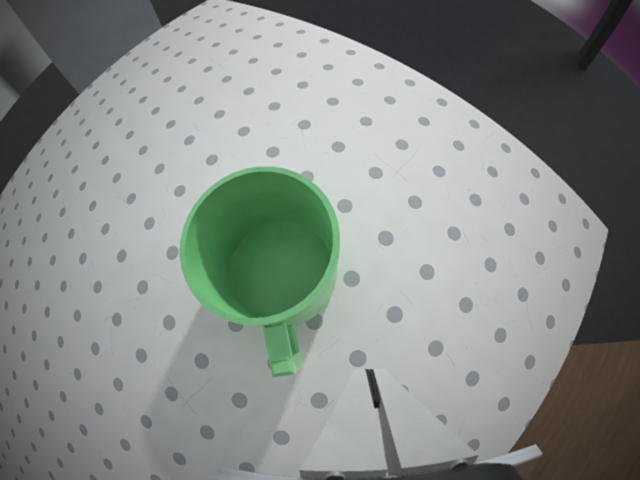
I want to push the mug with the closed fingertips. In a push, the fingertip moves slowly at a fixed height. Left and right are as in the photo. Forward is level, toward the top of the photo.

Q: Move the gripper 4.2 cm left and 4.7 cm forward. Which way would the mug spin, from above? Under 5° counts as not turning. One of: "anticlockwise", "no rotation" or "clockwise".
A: no rotation

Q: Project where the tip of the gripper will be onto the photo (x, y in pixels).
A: (285, 280)
